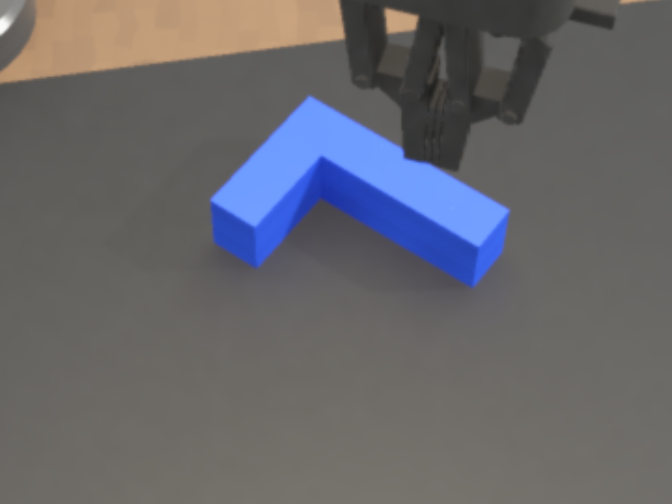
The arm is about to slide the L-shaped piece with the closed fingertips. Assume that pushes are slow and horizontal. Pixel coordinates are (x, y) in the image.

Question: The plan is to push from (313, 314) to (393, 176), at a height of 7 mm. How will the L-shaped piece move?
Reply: It slides, and turns counterclockwise by about 20° (seen from above).
